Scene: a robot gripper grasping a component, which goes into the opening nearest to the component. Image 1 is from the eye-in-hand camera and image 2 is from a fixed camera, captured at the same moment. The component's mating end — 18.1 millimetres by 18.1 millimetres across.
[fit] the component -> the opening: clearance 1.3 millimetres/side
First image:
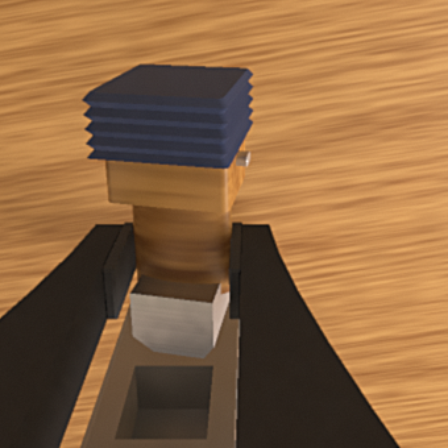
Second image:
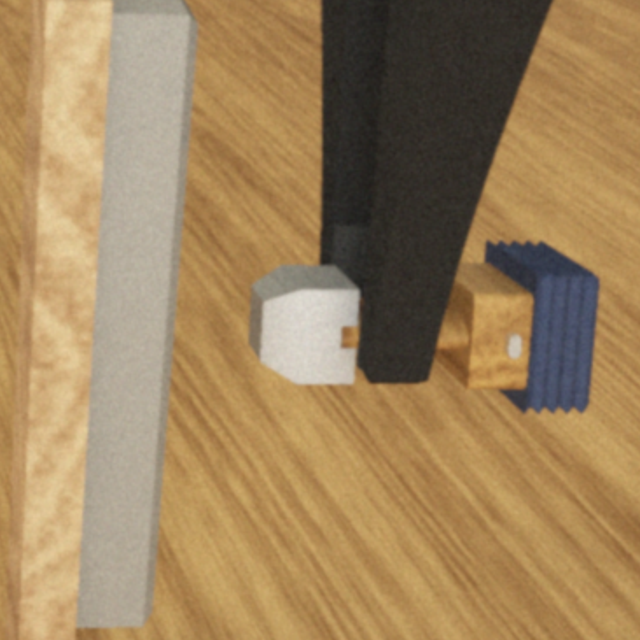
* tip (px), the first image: (186, 336)
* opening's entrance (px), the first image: (168, 399)
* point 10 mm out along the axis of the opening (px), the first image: (166, 365)
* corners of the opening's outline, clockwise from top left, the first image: (135, 365), (213, 365), (206, 439), (114, 439)
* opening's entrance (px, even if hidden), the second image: (161, 306)
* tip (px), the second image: (255, 322)
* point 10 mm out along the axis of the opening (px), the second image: (212, 307)
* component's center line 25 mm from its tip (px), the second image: (382, 323)
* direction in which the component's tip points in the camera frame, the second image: [-0.99, -0.02, -0.12]
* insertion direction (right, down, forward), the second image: [-0.99, -0.02, -0.12]
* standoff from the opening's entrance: 1.77 cm
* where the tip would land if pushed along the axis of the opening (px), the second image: (164, 322)
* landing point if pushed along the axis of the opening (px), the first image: (188, 396)
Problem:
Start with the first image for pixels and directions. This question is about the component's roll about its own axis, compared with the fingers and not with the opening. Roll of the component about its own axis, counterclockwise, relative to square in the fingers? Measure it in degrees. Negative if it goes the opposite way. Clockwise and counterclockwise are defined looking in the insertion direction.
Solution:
-10
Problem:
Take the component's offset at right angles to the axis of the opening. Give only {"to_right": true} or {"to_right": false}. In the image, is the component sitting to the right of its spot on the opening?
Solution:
{"to_right": true}
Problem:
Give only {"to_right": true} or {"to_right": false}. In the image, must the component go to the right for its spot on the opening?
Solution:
{"to_right": false}
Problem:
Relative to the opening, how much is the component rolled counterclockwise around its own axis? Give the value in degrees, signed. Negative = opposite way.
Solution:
-10
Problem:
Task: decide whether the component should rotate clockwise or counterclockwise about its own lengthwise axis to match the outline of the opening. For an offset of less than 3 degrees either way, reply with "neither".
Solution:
counterclockwise
